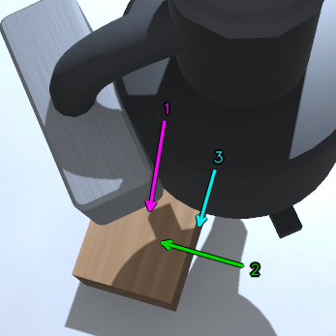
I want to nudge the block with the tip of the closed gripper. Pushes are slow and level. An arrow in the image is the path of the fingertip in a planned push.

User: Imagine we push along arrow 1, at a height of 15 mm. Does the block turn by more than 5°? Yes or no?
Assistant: No

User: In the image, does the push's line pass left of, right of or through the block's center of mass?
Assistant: Through it

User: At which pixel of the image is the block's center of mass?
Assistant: (144, 238)

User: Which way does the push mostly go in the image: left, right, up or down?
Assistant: down

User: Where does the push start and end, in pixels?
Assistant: From (164, 121) to (149, 209)
